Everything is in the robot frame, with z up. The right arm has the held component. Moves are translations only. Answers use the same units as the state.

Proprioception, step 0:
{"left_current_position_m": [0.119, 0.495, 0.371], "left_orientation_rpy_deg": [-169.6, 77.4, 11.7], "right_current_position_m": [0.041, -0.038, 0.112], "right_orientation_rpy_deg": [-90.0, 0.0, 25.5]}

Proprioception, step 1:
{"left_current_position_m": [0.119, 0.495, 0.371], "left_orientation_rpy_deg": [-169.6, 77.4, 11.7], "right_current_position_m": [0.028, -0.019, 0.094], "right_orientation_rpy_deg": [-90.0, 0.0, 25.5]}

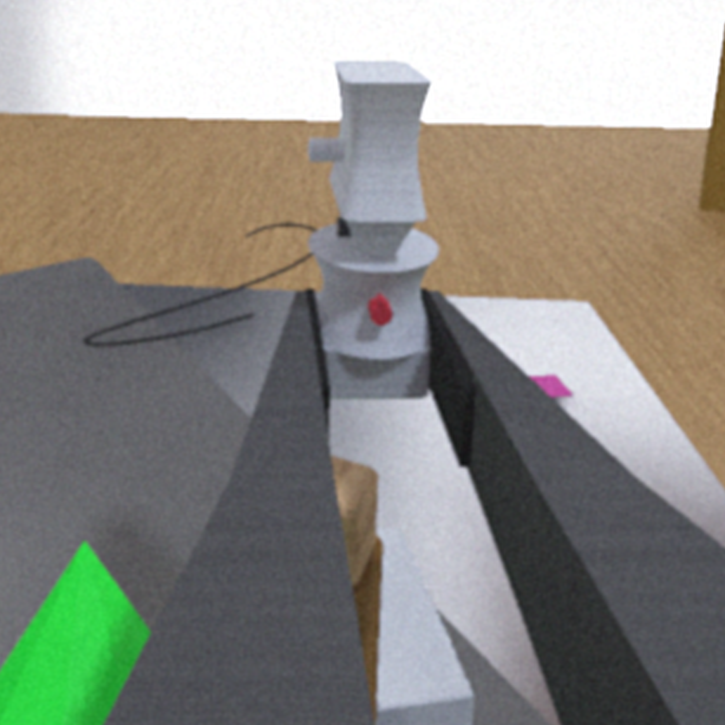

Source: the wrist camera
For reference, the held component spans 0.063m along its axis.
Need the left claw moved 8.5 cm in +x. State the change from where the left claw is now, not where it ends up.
[0.085, 0.000, 0.000]
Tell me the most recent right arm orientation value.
[-90.0, 0.0, 25.5]
